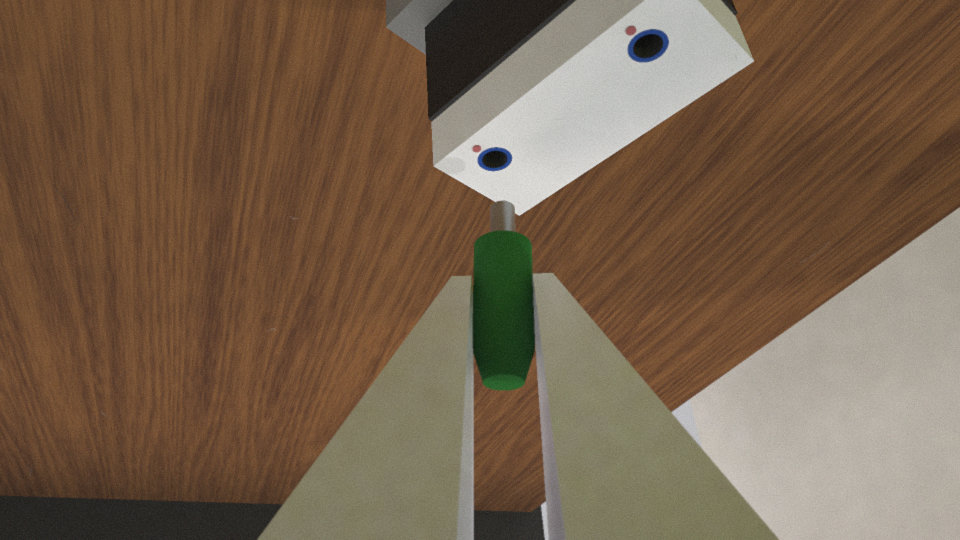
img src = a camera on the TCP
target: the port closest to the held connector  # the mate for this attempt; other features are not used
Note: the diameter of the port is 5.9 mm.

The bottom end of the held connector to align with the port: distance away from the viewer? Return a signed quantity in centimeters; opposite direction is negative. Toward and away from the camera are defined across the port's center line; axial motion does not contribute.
-0.22

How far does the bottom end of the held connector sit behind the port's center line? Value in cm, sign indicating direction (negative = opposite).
0.22

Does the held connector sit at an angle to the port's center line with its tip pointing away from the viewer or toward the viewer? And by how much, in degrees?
1.8° toward

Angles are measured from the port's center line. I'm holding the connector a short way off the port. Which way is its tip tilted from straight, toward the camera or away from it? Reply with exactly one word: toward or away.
toward

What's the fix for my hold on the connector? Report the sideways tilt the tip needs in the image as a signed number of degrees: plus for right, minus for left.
-4.7°

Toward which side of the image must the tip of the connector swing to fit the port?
Left

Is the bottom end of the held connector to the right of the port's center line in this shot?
yes
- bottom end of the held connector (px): (502, 205)
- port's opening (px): (494, 159)
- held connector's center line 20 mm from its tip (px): (503, 283)
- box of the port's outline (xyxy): [482, 150, 507, 168]
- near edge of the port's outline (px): (493, 150)
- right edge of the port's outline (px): (507, 157)
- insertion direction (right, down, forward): [-0.07, -0.83, 0.55]
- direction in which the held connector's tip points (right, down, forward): [0.01, -0.85, 0.52]
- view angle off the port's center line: 47.9°
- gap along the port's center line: 1.17 cm
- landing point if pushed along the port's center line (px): (498, 165)
